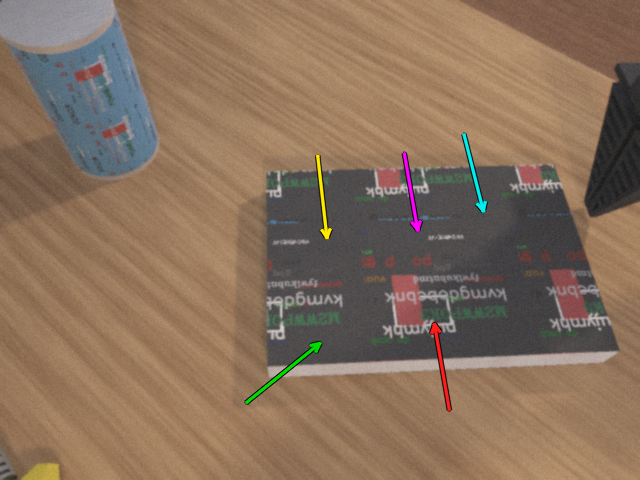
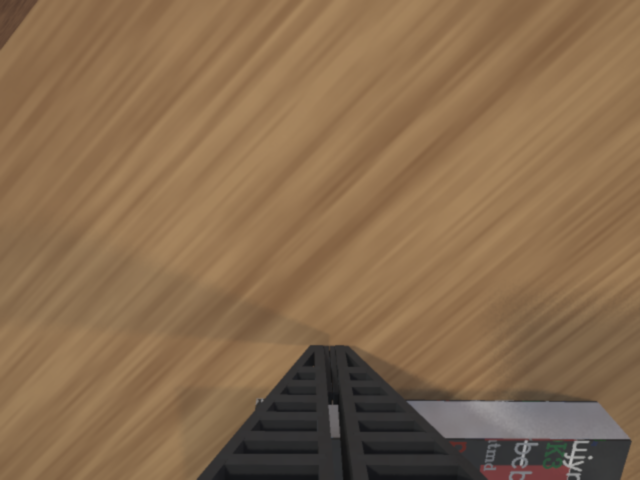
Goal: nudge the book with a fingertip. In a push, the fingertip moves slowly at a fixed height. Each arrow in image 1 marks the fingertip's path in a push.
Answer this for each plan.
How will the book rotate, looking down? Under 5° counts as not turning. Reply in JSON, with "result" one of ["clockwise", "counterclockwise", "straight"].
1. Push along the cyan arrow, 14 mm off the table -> {"result": "clockwise"}
